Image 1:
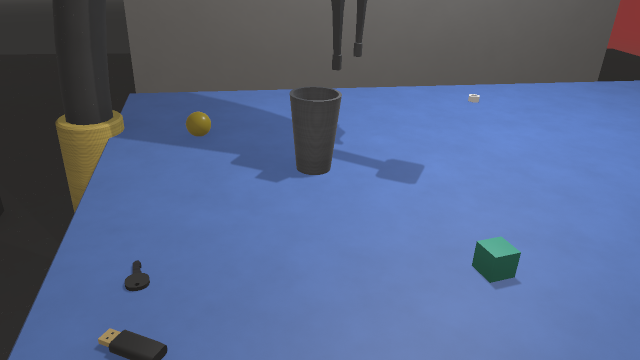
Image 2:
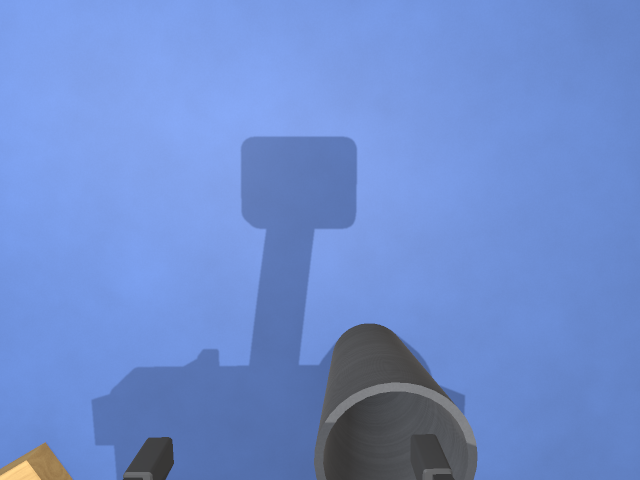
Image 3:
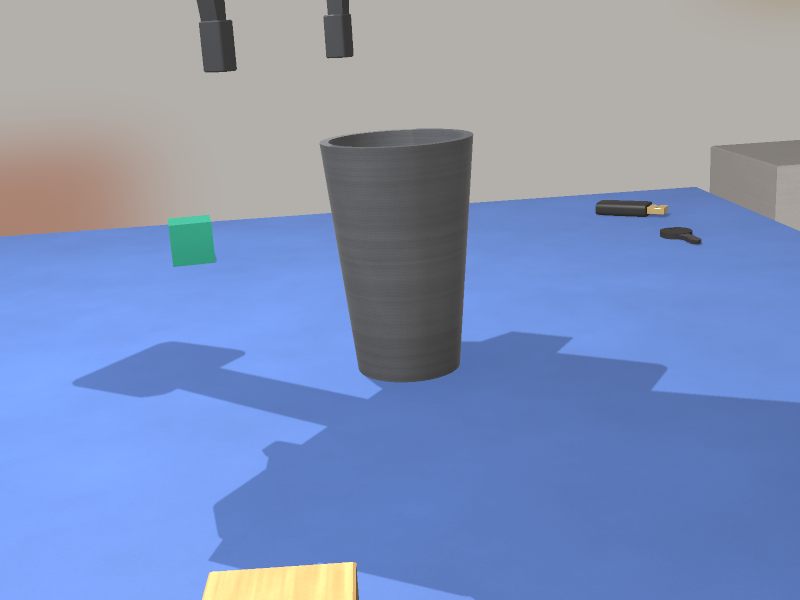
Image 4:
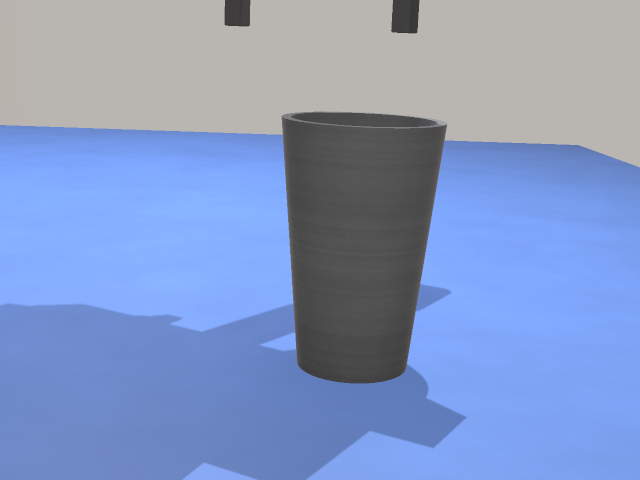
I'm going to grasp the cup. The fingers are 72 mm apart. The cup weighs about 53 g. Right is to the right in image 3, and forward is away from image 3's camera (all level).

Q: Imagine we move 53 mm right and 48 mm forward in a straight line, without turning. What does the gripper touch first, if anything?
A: Nothing
